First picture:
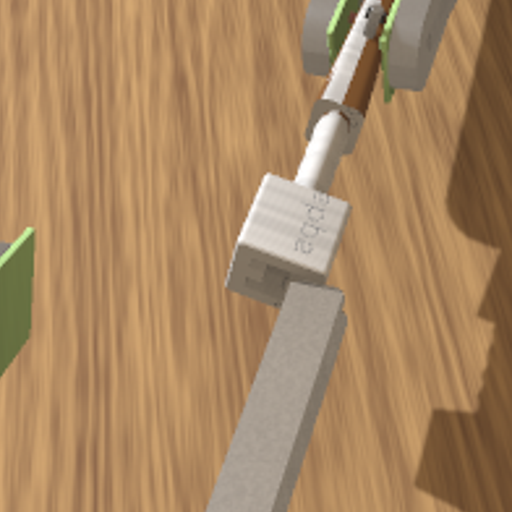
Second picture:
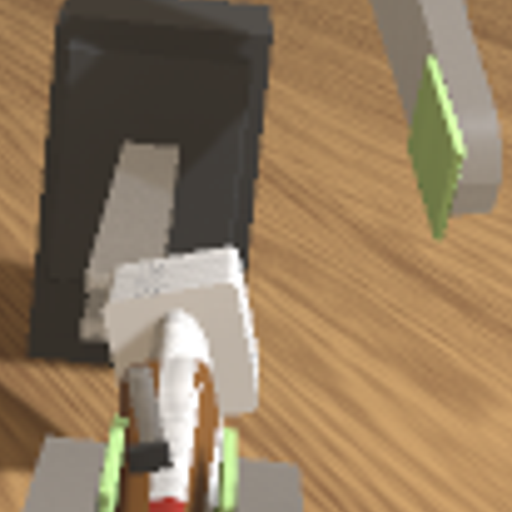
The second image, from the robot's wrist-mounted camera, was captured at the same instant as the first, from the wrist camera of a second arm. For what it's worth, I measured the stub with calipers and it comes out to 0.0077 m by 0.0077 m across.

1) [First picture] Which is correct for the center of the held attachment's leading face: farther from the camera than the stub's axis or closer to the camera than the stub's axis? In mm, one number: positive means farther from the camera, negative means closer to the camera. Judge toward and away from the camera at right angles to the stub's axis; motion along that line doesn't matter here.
1.6
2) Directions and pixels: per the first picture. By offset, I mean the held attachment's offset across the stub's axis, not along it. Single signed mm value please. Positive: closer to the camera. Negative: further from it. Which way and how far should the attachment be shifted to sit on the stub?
1.6
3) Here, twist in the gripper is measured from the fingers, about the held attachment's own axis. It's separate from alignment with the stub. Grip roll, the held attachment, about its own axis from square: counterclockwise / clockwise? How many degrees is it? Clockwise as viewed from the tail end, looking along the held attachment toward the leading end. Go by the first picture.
17 degrees counterclockwise
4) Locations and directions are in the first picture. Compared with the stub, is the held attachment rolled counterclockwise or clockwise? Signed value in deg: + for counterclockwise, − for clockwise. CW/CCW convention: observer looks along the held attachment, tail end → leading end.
17
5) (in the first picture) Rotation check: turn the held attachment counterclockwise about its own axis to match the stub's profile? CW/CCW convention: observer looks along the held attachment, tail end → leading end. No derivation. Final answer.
No
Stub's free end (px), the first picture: (322, 295)
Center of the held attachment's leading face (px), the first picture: (274, 282)
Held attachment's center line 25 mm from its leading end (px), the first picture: (324, 151)
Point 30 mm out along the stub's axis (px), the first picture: (376, 138)
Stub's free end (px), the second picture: (118, 313)
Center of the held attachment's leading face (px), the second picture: (185, 316)
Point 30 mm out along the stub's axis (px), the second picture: (96, 419)
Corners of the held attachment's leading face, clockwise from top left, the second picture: (109, 266), (236, 244), (260, 366), (135, 387)
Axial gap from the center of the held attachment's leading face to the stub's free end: 0.1 mm
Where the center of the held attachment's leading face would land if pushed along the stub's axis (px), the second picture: (185, 316)
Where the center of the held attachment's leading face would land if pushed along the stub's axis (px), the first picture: (274, 283)
